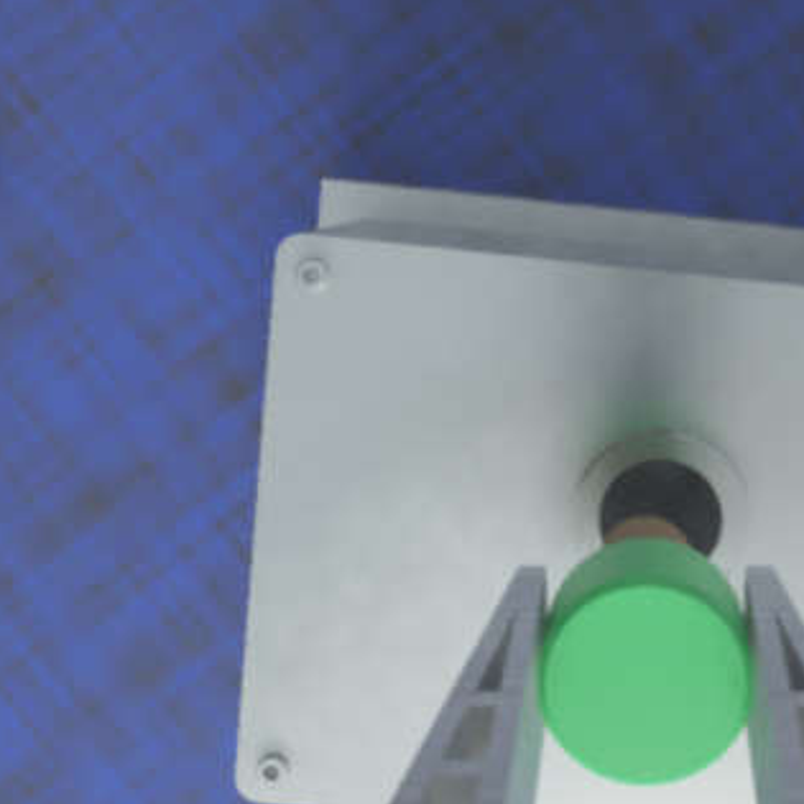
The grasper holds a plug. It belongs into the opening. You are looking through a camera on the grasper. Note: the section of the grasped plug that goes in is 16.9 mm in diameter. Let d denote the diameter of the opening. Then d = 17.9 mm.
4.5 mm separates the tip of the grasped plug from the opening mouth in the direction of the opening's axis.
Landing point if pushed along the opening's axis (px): (645, 552)
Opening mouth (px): (660, 520)
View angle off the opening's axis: 16.1°
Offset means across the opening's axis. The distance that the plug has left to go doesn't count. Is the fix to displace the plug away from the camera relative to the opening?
No
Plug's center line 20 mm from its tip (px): (645, 612)
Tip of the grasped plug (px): (645, 561)
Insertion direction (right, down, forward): [0.00, -0.10, 1.00]
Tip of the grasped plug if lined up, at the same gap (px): (660, 529)
